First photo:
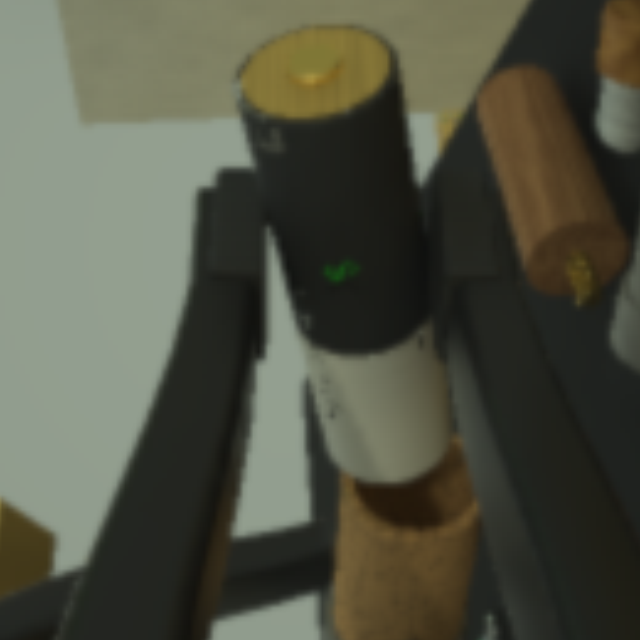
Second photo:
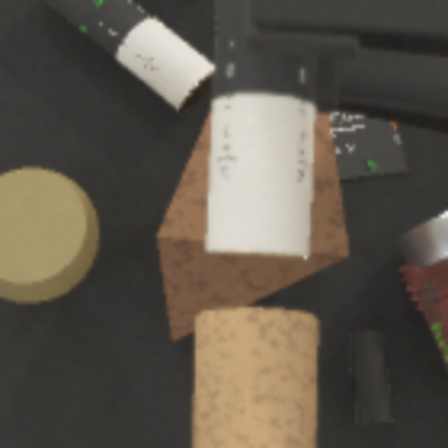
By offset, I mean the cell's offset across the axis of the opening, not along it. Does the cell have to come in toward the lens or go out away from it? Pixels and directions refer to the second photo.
out
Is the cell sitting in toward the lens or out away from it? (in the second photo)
in
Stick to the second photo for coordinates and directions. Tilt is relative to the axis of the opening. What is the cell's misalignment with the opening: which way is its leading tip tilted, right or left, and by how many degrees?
Left, 2 degrees
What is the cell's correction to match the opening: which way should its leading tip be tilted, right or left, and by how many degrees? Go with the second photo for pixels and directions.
Right, 2 degrees
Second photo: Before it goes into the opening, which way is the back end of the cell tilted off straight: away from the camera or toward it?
The back end is tilted 11° toward the camera.
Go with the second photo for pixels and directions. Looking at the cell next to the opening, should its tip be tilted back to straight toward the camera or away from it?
Its tip should be tilted back toward the camera.
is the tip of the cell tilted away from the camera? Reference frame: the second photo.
yes
